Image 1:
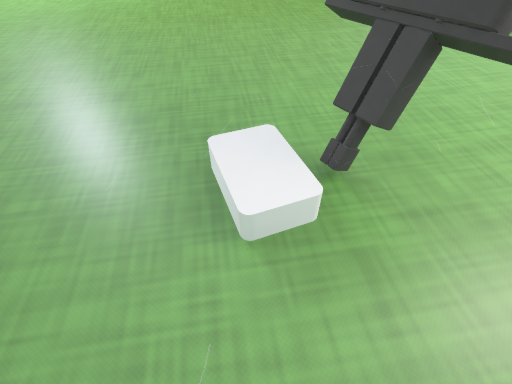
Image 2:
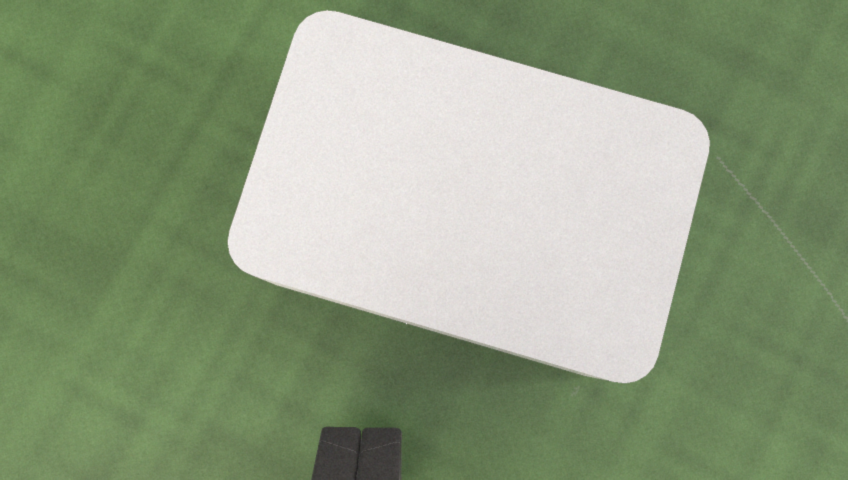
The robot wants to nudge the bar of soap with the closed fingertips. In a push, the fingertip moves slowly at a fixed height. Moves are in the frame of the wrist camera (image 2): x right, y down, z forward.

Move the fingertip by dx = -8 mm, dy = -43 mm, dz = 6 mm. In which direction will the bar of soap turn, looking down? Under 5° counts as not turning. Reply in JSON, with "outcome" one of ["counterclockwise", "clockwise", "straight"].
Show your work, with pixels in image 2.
The push goes from [362, 465] to [326, 247].
In image 2, it goes mostly up.
The center of mass is at [467, 202]. Projected to the push's height, it's at [466, 206].
The push's line passes left of the center of mass.
Pushing up, left of the center of mass, turns it clockwise.
Answer: {"outcome": "clockwise"}
